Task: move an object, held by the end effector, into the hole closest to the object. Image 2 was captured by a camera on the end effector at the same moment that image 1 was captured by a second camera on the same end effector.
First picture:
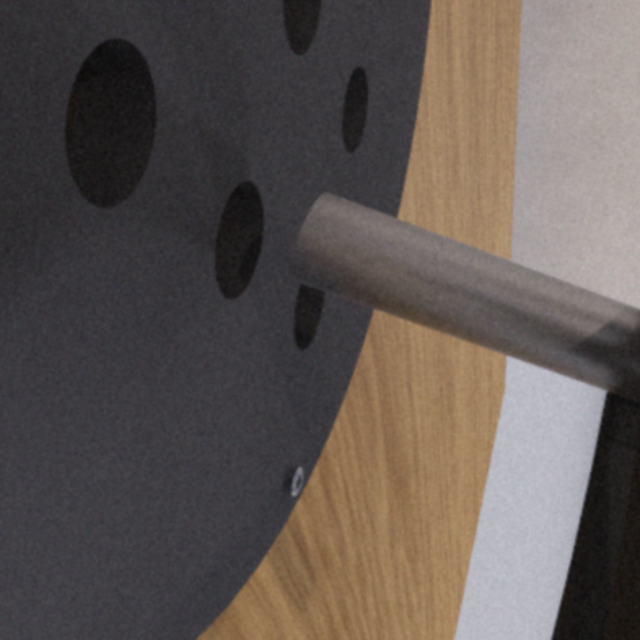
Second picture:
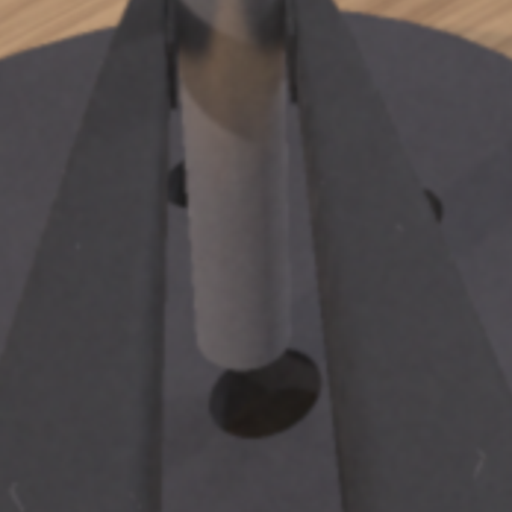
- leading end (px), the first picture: (310,236)
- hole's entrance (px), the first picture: (240,240)
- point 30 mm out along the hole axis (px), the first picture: (475,275)
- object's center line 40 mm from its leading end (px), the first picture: (592,338)
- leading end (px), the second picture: (243,334)
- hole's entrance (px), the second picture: (265,391)
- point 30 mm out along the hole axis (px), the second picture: (205,218)
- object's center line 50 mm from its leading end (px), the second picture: (229,12)
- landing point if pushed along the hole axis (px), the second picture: (258,376)
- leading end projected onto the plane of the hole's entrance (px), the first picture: (250,227)
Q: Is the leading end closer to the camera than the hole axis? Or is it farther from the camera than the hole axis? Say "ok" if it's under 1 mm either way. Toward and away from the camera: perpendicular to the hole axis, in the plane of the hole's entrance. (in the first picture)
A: farther
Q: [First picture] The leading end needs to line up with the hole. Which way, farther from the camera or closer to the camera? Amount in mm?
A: closer, 2 mm
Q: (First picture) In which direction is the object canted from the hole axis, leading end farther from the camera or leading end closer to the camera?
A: closer
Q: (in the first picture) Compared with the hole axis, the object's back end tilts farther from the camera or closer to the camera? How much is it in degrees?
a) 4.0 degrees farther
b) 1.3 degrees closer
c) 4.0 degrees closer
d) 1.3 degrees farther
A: a
